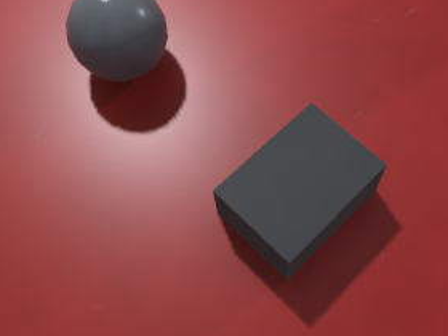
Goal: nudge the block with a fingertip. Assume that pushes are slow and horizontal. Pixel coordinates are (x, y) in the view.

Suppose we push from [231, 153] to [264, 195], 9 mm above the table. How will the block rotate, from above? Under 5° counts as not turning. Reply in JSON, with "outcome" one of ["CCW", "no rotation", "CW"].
{"outcome": "CCW"}

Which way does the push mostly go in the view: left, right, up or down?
down
